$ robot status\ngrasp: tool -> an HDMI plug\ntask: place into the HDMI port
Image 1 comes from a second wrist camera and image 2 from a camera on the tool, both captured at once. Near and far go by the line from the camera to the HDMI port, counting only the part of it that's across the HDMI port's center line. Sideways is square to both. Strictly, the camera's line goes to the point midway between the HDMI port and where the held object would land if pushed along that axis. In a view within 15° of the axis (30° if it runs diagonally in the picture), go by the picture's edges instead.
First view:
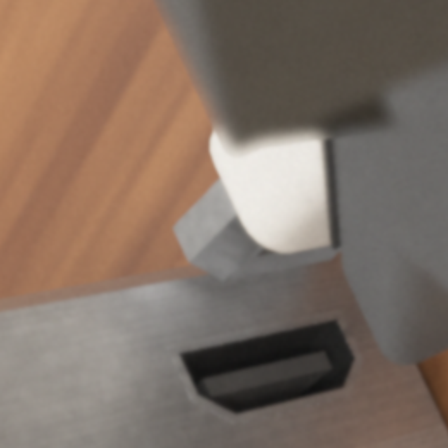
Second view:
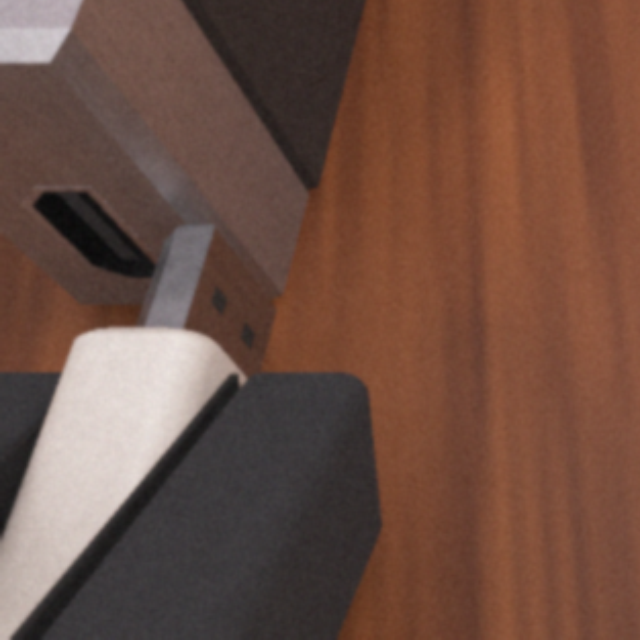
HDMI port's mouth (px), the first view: (275, 368)
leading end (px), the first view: (263, 243)
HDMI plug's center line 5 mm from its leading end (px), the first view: (300, 208)
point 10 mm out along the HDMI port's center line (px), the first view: (356, 301)
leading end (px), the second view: (219, 267)
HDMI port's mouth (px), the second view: (97, 236)
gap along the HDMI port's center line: 1.3 mm
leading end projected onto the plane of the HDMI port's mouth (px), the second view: (224, 252)
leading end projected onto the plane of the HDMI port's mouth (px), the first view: (253, 252)
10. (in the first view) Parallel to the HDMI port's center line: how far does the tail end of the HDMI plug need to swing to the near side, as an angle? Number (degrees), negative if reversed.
-1
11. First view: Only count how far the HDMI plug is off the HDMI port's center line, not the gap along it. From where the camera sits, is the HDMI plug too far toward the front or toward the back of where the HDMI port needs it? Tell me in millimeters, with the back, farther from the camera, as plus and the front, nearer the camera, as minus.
+5.8 mm
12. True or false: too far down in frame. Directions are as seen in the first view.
False
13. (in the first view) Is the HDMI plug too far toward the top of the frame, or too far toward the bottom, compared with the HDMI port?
Too far toward the top
